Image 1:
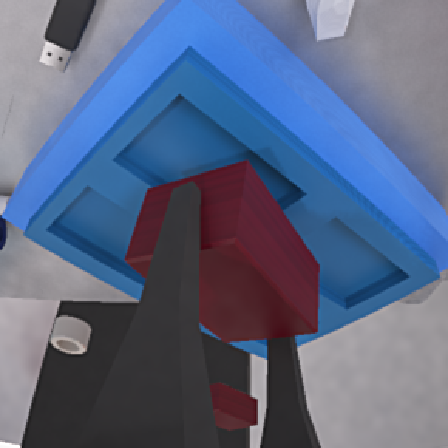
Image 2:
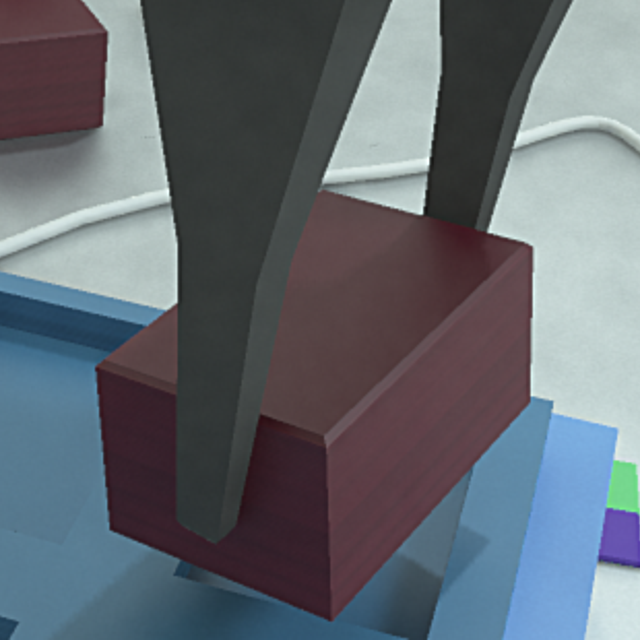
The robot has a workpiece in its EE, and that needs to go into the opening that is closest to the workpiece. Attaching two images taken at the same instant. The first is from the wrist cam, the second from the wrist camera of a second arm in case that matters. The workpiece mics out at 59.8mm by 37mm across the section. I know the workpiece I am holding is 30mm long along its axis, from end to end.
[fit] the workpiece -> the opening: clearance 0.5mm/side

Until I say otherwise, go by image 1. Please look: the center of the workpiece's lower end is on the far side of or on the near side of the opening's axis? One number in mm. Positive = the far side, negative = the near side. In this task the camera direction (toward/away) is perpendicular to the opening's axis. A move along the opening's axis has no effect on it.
10.1
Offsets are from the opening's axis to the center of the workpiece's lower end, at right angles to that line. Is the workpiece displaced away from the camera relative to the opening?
Yes
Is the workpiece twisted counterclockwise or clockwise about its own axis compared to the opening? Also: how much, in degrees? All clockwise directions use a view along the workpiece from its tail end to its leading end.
Clockwise, 18°
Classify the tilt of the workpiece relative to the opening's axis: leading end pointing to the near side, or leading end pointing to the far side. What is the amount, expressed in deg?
Near side, 6°
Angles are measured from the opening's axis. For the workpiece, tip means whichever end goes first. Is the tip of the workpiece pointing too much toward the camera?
Yes
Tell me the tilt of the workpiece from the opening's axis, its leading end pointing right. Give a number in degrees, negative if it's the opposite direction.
5
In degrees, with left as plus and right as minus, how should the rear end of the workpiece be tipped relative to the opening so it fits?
-5°
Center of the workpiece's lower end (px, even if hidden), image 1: (239, 228)
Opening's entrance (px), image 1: (211, 177)
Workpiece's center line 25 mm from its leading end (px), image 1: (230, 291)
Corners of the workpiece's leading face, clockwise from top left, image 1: (151, 188), (246, 160), (316, 261), (235, 276)
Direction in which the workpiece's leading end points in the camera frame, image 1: [0.13, -0.69, 0.71]
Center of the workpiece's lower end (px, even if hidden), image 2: (328, 469)
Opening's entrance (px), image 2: (342, 485)
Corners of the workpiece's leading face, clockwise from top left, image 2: (119, 534), (327, 347), (521, 409), (329, 621)
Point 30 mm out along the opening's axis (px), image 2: (364, 329)
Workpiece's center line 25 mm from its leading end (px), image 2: (323, 326)
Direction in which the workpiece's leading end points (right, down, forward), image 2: [0.07, 0.91, 0.41]
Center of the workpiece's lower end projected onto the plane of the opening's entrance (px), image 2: (318, 543)
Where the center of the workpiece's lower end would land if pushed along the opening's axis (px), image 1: (240, 200)
